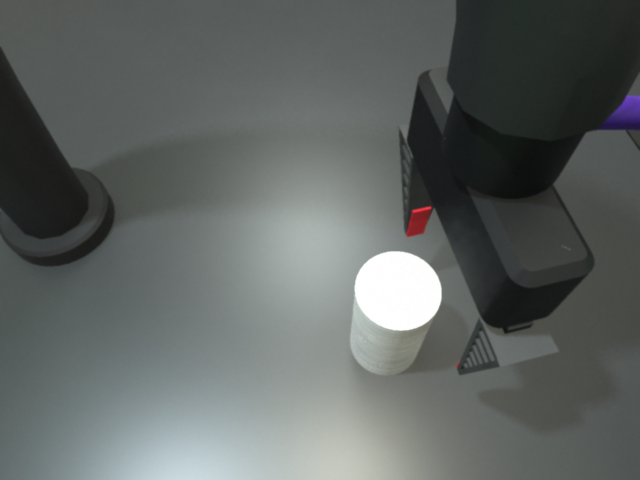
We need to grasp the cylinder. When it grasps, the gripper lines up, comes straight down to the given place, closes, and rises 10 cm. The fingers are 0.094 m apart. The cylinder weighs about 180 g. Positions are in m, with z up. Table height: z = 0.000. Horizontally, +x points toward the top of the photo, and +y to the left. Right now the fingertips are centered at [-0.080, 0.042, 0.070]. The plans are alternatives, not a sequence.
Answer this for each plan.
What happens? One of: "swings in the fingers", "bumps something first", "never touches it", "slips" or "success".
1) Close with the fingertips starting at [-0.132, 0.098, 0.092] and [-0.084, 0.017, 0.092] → slips
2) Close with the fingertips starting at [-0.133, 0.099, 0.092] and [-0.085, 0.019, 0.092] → slips
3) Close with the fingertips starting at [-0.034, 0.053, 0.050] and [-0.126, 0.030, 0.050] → slips
